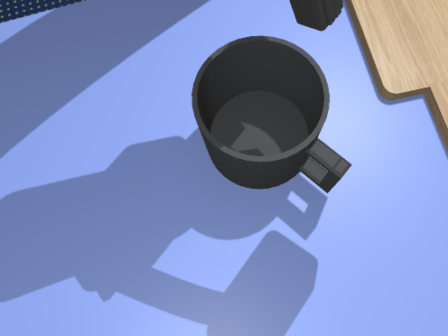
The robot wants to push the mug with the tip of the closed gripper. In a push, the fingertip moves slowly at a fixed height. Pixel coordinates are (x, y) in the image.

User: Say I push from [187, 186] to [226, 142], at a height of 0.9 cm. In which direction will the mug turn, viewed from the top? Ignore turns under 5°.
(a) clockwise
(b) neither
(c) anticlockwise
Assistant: a
